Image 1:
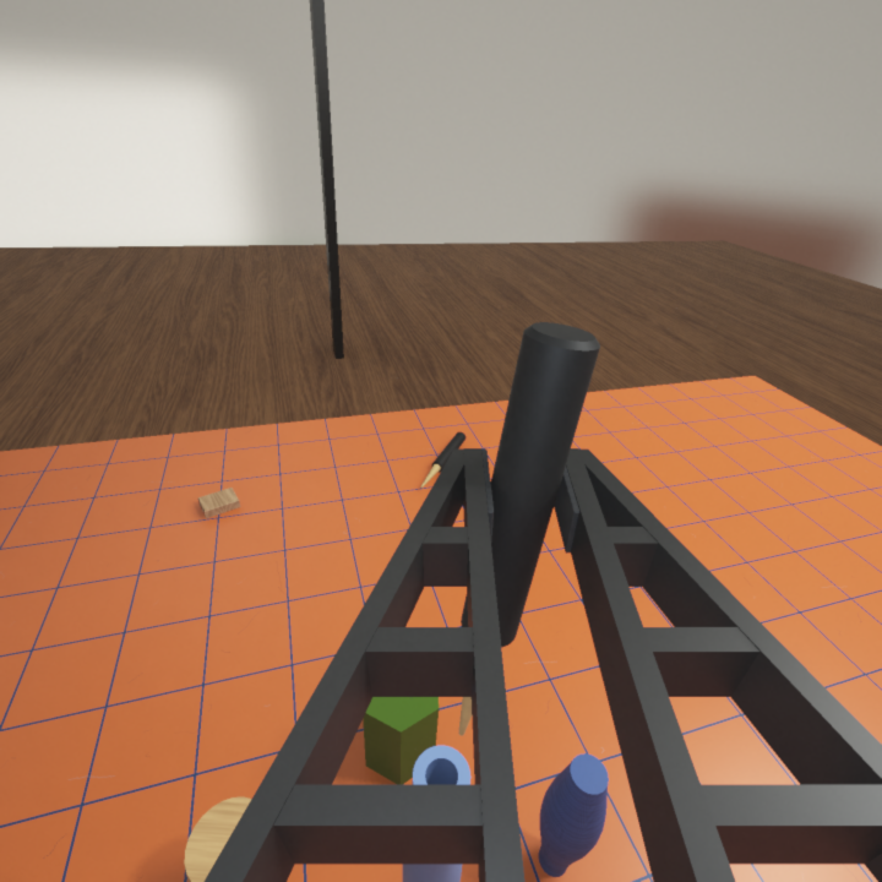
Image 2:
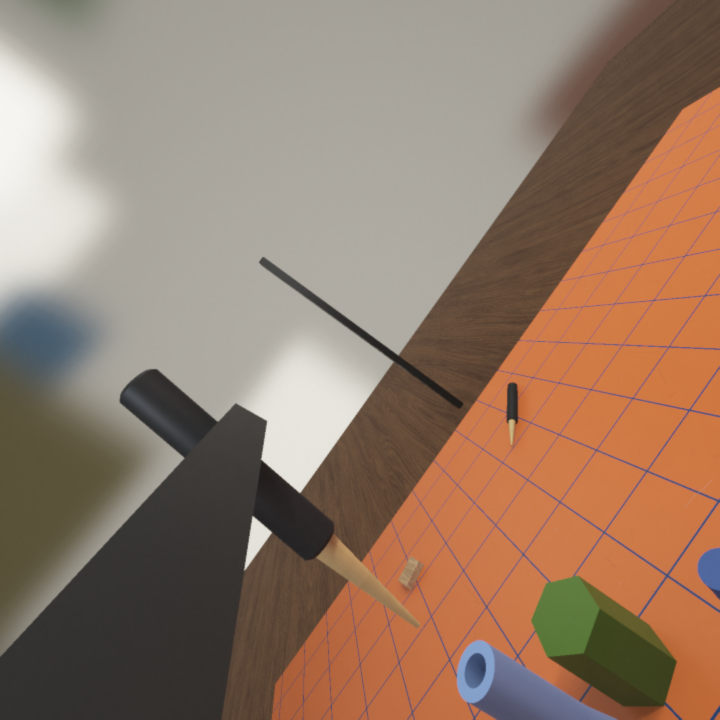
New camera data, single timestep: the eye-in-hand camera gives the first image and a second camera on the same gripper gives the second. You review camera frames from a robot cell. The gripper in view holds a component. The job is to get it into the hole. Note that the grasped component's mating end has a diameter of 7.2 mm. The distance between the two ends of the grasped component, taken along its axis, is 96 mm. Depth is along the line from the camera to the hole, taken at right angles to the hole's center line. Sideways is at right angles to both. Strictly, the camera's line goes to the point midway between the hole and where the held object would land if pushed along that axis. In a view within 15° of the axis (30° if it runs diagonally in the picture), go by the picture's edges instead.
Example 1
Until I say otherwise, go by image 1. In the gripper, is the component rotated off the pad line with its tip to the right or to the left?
left
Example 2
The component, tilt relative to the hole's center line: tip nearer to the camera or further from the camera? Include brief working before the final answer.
If it were straight, the component would be seen about 28° from end-on
It's seen about 35° from end-on
Its back end leans 35 - 28 = 7° further from the camera, so its tip points nearer to the camera
Answer: nearer
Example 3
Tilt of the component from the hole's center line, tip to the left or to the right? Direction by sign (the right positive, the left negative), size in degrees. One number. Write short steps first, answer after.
Tip at [461, 733]
50 mm back along its center line: [503, 567]
If it were straight, that would be at [481, 585]
The difference has a component of 20.7 px to the right
At about 5.46 px/mm, that's 20.7 / 5.46 = 3.8 mm
Its back end leans asin(3.8 / 50) = 4° that way, so its tip points to the left
Answer: -4
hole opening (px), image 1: [441, 775]
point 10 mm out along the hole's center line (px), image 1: [443, 755]
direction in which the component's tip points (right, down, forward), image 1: [-0.14, 0.88, 0.45]
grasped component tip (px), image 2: [418, 625]
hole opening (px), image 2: [475, 670]
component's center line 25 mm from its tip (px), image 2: [347, 565]
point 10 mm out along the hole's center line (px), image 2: [446, 652]
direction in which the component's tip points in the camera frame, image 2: [0.74, 0.67, 0.07]
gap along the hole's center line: 22.8 mm
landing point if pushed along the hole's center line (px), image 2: [484, 666]
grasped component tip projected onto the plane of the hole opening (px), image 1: [455, 780]
